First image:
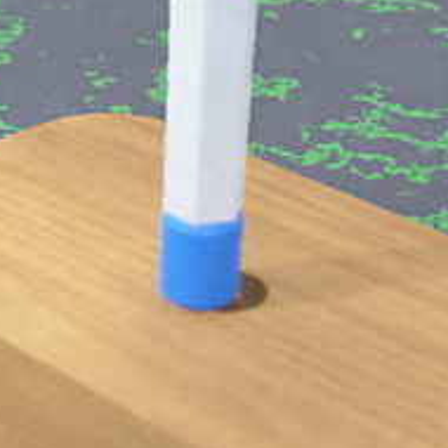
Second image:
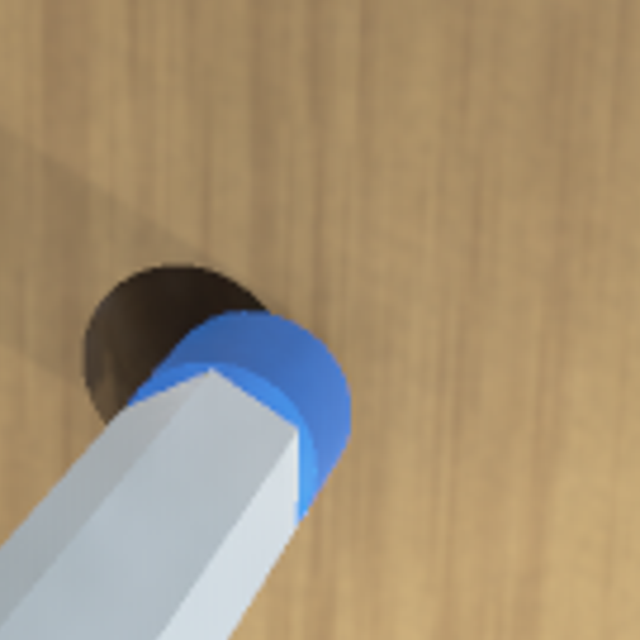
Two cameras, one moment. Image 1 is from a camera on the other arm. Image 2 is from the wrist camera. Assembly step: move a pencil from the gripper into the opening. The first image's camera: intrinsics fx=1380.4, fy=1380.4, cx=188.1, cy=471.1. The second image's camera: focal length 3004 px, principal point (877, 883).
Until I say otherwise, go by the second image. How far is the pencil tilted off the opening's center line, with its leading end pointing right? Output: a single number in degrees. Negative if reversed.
1
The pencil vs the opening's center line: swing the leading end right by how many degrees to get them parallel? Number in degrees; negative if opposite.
-1
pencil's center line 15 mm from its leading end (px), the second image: (178, 511)
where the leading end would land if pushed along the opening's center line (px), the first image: (198, 298)
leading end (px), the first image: (198, 296)
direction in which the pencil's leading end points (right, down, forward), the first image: [-0.04, 0.80, 0.60]
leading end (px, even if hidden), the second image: (262, 399)
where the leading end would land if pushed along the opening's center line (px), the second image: (262, 397)
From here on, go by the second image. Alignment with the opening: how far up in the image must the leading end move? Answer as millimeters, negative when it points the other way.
1.2
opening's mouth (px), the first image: (225, 290)
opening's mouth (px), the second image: (187, 369)
